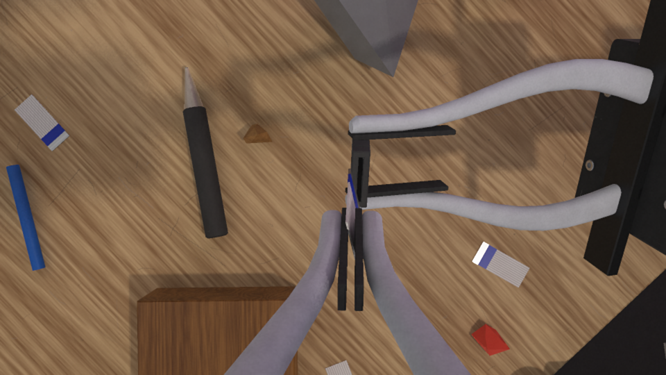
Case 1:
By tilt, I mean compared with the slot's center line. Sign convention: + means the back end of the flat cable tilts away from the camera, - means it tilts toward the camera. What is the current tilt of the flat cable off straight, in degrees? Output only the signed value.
+1.9
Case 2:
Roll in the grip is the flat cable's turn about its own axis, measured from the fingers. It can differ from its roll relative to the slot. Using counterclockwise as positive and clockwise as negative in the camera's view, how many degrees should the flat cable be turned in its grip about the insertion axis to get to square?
-12.7°
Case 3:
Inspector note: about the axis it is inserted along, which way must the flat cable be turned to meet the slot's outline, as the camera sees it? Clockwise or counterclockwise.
clockwise
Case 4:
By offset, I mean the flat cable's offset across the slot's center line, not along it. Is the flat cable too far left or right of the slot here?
left
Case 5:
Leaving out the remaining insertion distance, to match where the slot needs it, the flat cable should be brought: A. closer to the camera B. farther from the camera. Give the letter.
A
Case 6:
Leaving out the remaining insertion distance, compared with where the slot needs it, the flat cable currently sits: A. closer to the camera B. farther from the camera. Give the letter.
B
